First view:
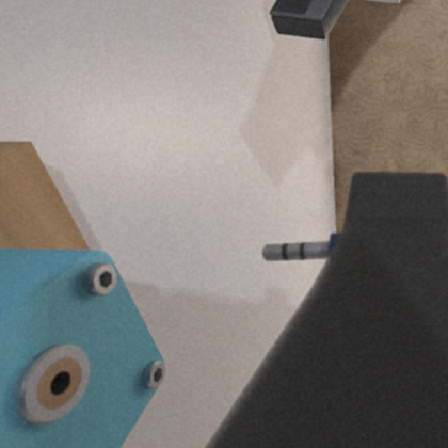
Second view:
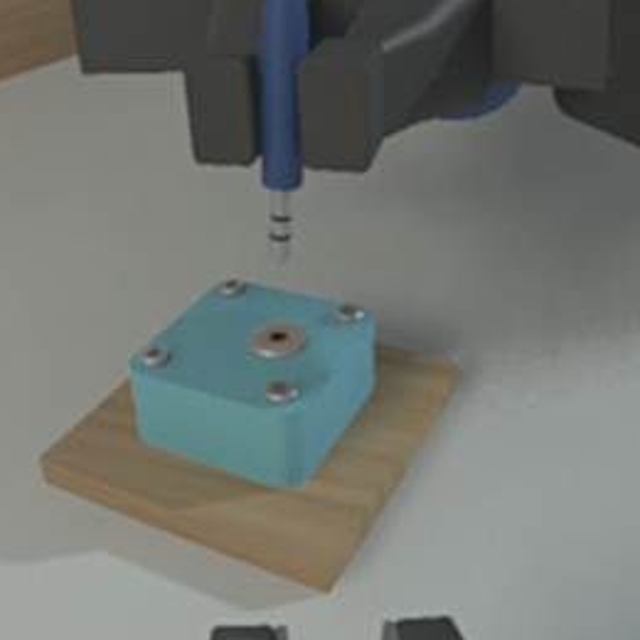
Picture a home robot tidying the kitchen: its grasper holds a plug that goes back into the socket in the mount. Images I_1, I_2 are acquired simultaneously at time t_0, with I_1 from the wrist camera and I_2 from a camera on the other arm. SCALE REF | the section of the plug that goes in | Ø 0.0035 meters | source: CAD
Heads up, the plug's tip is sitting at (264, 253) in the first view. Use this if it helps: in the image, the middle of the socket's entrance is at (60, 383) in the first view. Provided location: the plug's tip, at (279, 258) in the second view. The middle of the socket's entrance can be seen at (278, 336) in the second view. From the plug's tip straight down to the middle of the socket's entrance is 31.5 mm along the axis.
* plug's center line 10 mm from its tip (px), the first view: (313, 250)
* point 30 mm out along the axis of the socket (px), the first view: (231, 387)
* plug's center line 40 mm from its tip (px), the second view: (285, 25)
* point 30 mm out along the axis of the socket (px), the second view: (270, 206)
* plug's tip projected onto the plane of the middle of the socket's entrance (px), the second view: (287, 408)
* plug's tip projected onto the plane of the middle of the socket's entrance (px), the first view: (109, 250)
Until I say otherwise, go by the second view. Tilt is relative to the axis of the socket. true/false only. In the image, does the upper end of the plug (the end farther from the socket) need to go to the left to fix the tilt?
true
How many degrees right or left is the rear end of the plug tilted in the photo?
5° right.
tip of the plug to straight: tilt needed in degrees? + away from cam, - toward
-2°
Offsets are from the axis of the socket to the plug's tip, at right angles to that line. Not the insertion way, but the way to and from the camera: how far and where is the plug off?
25 mm too close to the camera
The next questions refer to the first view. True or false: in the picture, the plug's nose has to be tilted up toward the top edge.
True
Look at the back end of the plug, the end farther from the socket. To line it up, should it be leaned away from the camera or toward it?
Away
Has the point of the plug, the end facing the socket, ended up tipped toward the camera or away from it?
Away from it
